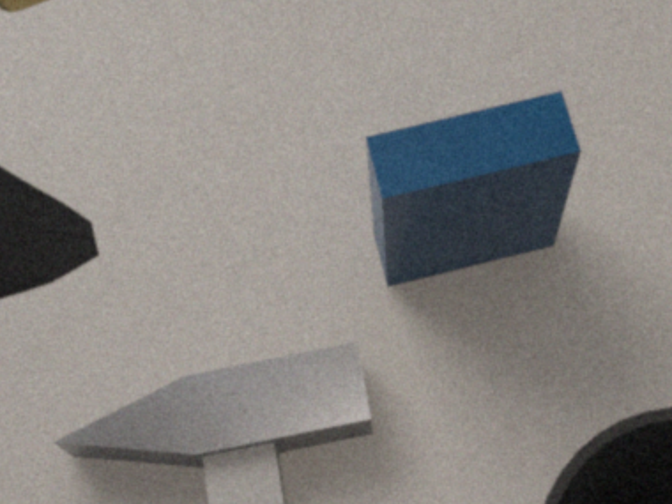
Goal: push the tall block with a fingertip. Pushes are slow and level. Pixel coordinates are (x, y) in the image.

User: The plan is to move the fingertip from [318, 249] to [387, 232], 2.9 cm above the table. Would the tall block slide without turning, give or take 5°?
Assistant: Yes.

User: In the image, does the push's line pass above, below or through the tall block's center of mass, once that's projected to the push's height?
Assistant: Through it

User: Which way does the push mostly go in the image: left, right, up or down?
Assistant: right
